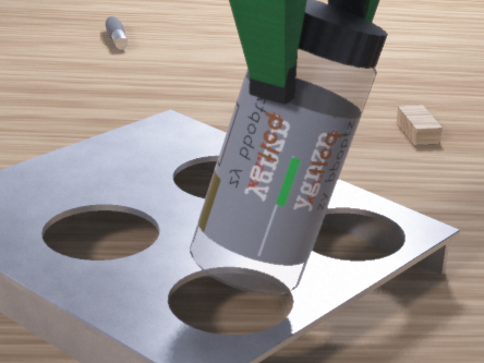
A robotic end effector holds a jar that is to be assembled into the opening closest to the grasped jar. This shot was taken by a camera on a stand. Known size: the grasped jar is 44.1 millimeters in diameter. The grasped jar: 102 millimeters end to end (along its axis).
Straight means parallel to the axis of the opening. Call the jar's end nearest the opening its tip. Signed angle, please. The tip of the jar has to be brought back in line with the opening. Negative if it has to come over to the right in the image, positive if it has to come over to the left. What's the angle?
-16°
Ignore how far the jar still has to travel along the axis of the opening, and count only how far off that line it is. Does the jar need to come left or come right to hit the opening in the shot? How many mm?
Left, 4 mm
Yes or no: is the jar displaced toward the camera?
Yes
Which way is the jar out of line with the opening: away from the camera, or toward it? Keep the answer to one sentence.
It is out of line toward the camera.
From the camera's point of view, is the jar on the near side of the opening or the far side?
The near side.
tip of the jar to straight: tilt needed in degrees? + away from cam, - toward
+8°
